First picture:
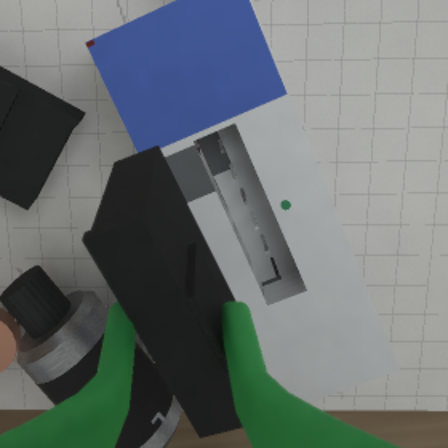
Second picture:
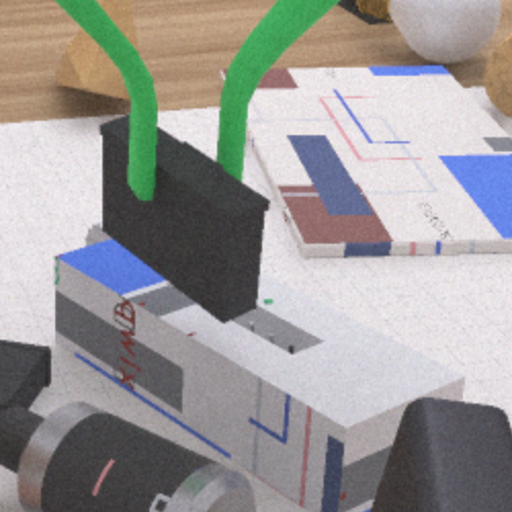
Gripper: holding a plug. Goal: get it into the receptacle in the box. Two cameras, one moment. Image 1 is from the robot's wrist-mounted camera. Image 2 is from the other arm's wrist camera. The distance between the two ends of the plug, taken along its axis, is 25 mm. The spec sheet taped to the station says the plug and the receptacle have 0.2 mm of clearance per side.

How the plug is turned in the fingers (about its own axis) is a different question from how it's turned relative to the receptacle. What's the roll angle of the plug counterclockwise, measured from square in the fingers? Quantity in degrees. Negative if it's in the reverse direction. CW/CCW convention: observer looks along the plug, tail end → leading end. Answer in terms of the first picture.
24
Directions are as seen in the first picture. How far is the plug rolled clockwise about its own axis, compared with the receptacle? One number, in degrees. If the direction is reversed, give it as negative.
0
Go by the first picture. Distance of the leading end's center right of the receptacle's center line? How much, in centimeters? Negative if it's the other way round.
-1.42
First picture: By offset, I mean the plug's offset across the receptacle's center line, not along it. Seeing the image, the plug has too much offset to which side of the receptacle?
The left
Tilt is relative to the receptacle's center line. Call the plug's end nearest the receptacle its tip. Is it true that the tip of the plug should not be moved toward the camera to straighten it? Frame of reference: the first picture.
Yes
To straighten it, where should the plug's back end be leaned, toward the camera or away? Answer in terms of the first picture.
It should be leaned toward the camera.
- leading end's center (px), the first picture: (181, 240)
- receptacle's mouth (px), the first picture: (252, 218)
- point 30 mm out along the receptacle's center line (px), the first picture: (275, 291)
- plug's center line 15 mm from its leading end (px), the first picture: (177, 293)
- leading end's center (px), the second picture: (176, 269)
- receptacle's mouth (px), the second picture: (242, 311)
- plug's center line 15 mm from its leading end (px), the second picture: (179, 206)
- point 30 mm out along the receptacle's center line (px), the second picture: (249, 175)
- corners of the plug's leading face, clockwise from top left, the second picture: (102, 232), (135, 219), (256, 309), (222, 325)
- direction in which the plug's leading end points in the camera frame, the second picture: [0.00, 0.78, 0.63]
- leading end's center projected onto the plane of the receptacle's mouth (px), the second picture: (175, 318)
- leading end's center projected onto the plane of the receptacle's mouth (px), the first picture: (182, 218)
